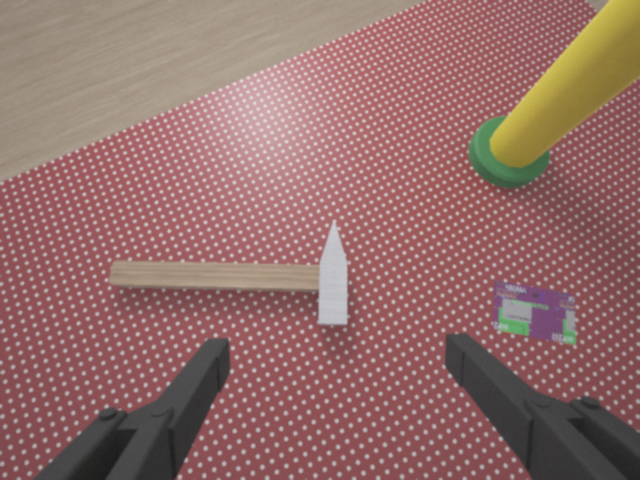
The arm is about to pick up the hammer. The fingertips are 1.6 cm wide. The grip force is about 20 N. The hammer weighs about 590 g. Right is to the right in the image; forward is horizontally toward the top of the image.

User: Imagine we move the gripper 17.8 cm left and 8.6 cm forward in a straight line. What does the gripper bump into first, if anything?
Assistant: Nothing
